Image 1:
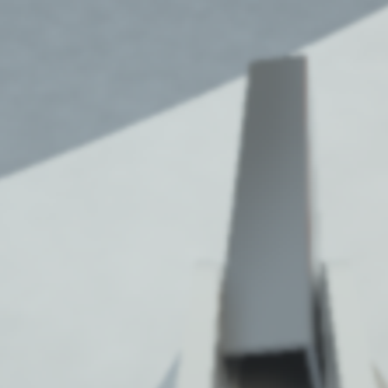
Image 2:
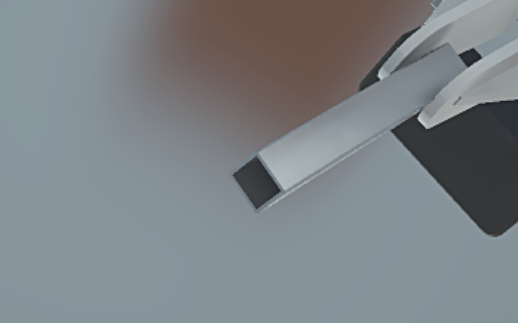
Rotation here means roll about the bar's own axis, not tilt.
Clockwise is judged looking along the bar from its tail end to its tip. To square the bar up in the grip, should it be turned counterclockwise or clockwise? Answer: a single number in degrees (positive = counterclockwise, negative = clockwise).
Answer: -9

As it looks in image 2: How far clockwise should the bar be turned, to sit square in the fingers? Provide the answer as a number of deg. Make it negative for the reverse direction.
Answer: -9

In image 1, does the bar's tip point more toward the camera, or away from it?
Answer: Away
